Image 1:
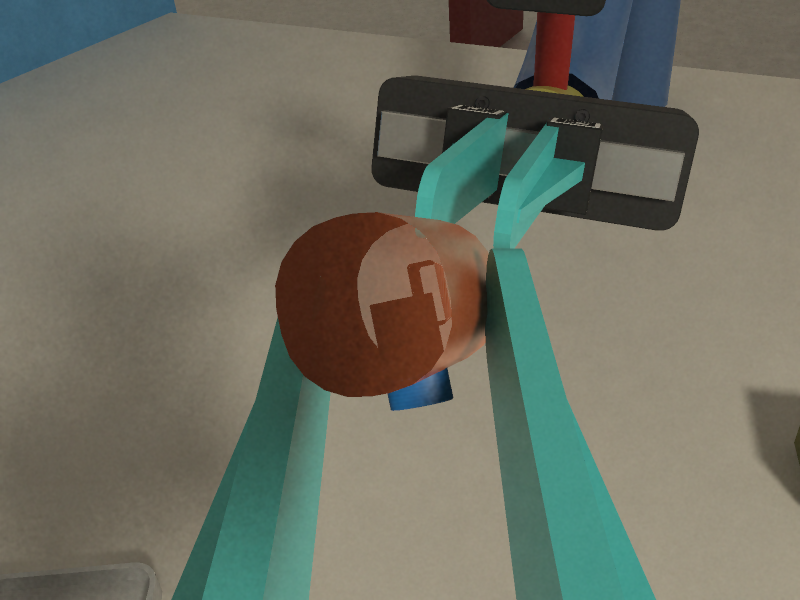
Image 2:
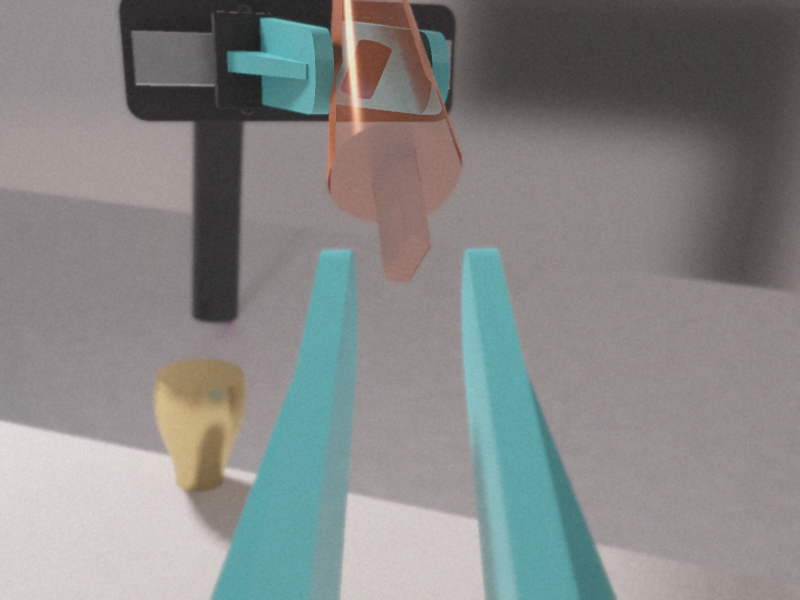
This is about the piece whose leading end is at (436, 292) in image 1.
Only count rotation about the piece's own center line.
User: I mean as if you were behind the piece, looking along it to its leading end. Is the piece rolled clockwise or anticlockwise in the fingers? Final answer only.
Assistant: anticlockwise
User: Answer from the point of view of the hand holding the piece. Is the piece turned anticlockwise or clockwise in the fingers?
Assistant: anticlockwise
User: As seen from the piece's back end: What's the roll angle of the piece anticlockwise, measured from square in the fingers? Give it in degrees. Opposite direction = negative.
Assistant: 11
